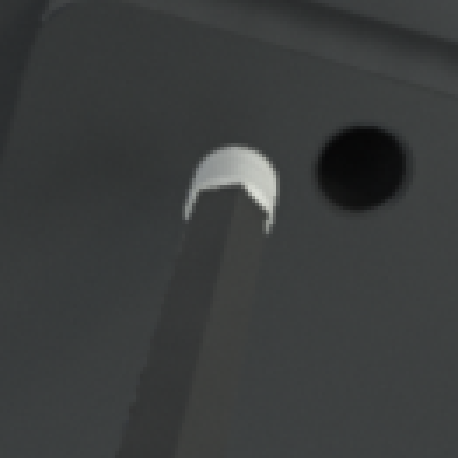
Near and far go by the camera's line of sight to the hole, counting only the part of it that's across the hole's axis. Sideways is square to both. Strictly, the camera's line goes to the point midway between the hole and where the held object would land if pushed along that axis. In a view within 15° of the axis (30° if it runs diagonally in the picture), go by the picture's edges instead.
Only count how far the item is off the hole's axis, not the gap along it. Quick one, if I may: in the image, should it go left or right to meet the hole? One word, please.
right
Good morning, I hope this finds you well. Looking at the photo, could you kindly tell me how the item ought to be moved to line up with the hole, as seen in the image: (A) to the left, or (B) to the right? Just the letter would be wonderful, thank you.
B
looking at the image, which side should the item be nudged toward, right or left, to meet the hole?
right
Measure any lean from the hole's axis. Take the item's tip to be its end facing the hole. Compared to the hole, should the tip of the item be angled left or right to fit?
Left.
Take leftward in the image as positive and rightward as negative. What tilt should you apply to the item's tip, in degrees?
12°
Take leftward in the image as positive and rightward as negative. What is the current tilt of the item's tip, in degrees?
-12°
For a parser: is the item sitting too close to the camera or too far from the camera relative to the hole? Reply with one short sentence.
It is too close to the camera.
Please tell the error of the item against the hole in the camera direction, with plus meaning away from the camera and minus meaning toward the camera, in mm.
-8.3 mm
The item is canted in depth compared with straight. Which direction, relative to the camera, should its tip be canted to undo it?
Away from the camera
